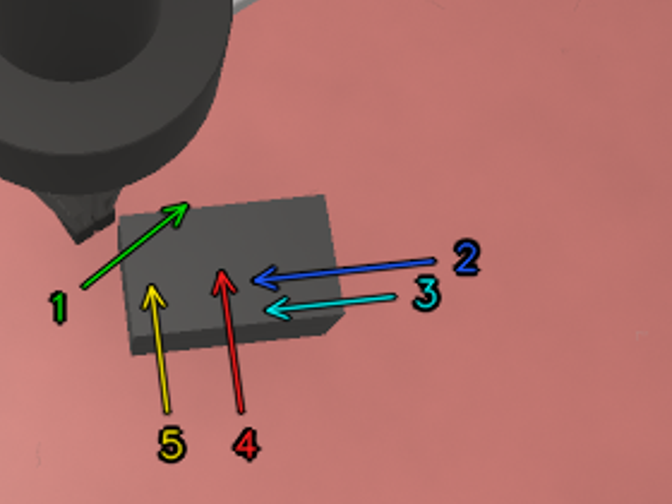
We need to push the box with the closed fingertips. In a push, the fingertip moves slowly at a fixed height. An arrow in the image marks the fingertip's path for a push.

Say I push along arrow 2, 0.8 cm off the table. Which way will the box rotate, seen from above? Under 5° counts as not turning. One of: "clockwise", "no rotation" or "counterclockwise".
no rotation
